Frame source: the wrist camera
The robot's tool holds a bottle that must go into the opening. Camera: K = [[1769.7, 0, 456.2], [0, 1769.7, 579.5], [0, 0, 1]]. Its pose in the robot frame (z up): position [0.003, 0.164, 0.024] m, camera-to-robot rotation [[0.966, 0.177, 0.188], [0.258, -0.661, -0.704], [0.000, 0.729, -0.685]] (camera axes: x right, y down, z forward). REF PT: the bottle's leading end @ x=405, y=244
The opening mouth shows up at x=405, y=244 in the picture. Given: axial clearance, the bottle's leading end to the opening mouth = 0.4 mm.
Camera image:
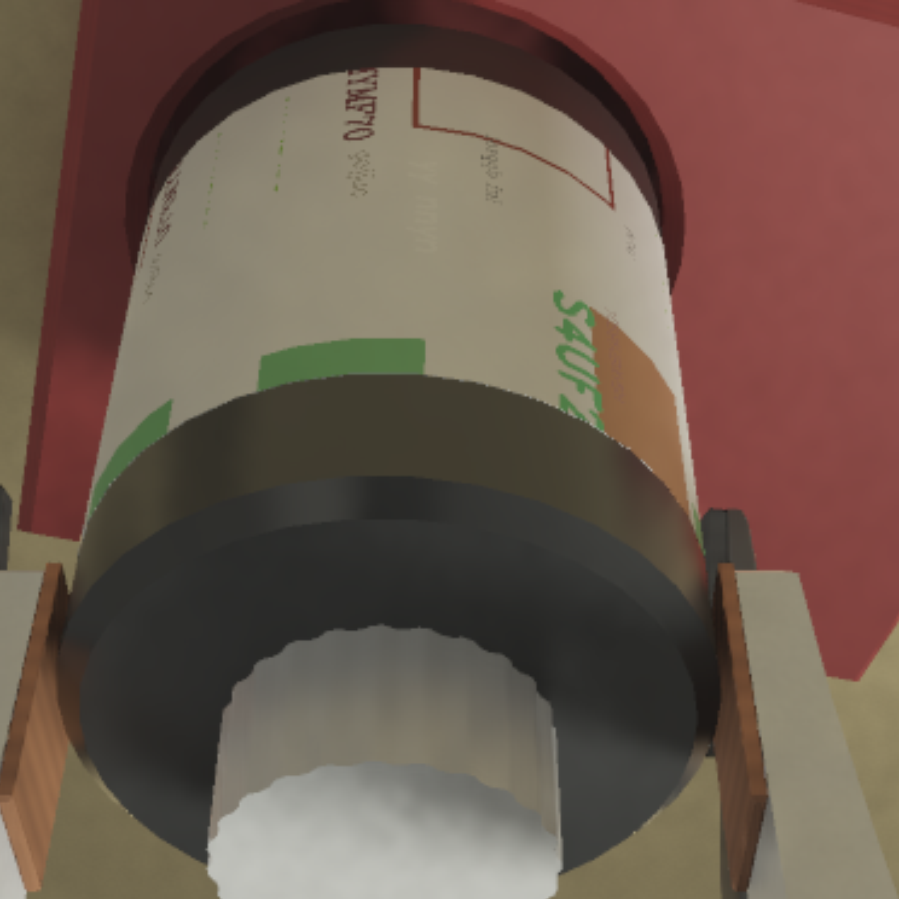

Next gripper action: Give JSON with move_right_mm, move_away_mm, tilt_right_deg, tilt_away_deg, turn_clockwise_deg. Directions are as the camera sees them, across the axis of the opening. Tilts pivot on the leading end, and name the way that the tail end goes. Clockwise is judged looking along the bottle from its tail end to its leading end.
{"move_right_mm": 0.0, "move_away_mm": 0.3, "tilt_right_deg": 0, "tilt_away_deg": 0, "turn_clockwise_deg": 0}
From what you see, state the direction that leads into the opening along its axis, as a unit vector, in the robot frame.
[0.00, 0.00, -1.00]
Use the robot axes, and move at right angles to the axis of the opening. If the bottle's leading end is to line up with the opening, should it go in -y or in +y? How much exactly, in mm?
-y, 0.3 mm
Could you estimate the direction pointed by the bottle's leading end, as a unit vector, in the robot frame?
[0.00, 0.00, -1.00]
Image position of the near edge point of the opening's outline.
x=413, y=7
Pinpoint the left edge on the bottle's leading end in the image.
x=172, y=235
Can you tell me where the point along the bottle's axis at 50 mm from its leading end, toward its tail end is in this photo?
x=393, y=615
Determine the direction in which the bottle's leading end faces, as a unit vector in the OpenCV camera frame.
[0.00, -0.73, 0.68]
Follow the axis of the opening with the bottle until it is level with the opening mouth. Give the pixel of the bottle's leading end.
x=405, y=242
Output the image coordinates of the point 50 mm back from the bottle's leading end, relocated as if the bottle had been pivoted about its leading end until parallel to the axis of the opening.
x=393, y=615
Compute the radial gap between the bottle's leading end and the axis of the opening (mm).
0.3 mm
